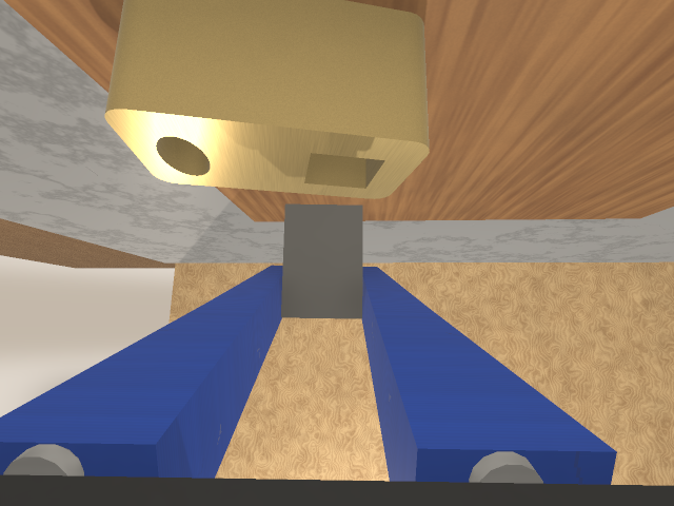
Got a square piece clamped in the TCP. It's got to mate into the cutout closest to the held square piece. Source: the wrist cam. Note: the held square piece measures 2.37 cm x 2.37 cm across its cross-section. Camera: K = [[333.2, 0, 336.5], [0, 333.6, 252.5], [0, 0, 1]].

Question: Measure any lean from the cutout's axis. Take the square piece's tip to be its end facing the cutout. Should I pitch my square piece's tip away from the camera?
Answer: Yes.
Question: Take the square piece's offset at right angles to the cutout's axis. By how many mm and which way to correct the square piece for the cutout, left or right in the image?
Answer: 5.3 mm right
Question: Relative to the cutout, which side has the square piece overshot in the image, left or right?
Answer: Left
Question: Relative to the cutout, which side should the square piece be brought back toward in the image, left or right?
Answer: Right
